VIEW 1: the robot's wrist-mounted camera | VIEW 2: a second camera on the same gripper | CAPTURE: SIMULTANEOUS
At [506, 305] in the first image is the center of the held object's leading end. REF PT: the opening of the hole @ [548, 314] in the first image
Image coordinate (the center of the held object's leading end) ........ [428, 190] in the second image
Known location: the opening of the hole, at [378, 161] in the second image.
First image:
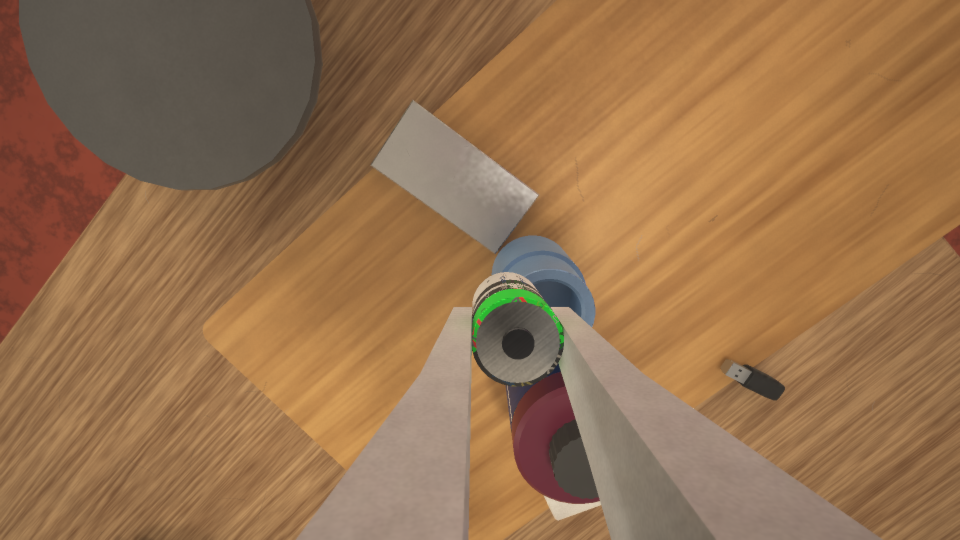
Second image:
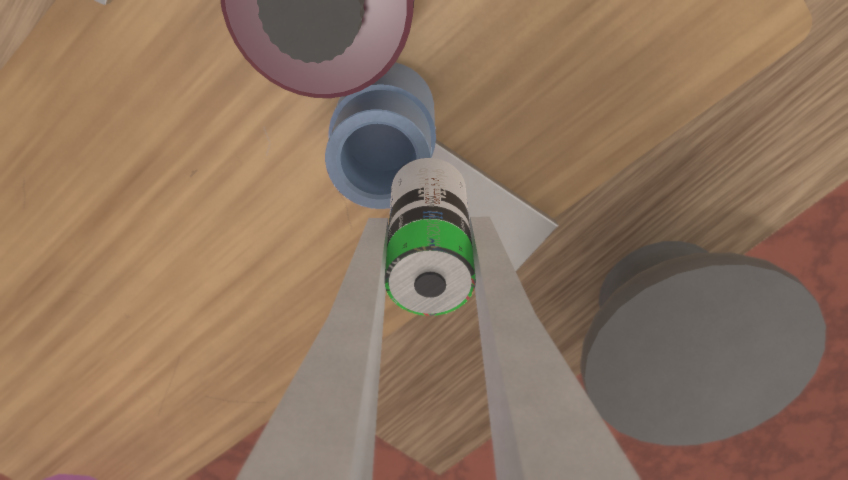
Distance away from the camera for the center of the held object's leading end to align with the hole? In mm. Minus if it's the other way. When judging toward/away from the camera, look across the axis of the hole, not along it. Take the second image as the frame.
-5.4

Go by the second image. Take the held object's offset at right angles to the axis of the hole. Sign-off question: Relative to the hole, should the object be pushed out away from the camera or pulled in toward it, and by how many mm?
In toward the camera, 5.4 mm

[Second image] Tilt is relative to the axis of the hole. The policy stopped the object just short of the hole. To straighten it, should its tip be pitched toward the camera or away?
Its tip should be pitched away from the camera.

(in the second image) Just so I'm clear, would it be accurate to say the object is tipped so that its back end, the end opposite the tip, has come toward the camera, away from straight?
No
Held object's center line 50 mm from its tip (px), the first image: [517, 342]
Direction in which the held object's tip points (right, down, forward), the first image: [0.00, -0.14, 0.99]
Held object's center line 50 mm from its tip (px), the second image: [430, 283]
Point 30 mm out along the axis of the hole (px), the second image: [372, 198]
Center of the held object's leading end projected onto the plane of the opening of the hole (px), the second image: [428, 179]
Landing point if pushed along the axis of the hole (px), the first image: [504, 297]

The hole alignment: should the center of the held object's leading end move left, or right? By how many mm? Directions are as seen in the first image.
Right, 14.8 mm

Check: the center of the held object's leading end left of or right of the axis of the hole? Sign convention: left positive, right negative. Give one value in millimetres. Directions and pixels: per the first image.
14.8

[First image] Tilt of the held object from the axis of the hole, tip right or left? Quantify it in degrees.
Left, 2°

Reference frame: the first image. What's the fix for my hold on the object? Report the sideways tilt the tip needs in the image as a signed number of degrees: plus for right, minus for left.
2°
